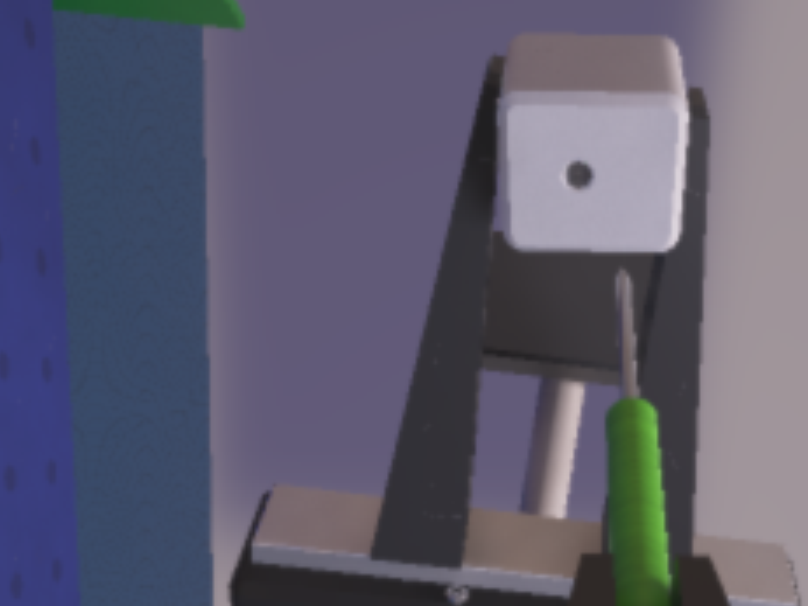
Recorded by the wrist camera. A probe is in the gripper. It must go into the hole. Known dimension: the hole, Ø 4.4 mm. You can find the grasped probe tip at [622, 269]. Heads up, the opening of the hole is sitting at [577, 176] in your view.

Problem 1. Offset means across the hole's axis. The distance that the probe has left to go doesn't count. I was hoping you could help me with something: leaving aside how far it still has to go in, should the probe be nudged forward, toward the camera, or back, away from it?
forward
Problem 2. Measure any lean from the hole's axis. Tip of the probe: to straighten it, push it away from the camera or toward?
Away
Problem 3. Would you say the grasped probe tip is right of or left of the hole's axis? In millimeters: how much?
right, 6.7 mm
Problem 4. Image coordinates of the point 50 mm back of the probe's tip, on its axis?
[634, 493]
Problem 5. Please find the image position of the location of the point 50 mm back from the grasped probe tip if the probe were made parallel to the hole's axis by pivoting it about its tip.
[630, 481]
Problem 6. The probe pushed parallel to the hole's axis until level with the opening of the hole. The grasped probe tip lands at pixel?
[618, 181]
